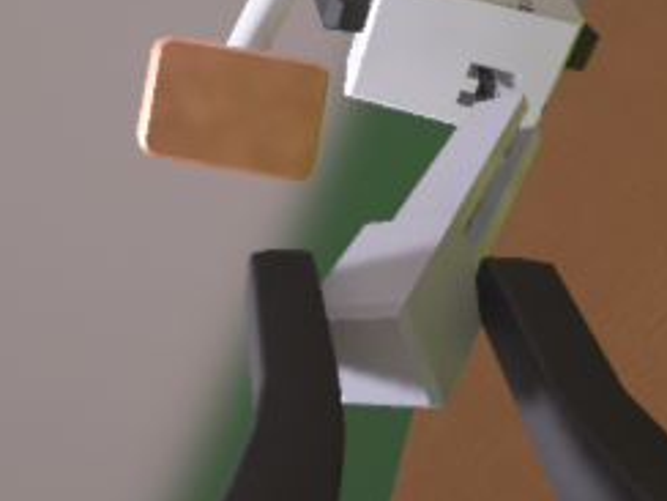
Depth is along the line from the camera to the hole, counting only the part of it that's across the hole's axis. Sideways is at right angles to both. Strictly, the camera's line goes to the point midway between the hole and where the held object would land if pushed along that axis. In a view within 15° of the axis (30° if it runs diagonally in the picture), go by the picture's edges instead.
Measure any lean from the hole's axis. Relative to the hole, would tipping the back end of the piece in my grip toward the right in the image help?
Yes
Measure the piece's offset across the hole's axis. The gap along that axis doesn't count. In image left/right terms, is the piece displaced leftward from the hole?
No
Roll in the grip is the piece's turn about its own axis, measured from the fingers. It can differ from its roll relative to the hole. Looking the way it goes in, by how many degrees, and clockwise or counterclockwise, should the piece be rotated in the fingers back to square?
It should be rotated 29° clockwise back to square.
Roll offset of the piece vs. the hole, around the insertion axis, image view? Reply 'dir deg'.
ccw 38
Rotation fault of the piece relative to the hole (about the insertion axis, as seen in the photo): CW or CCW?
CCW
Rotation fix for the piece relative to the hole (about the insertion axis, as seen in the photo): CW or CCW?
CW
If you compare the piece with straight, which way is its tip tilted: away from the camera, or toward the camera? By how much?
Away from the camera, 11 degrees
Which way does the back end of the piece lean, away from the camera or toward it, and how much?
Toward the camera, 11 degrees.
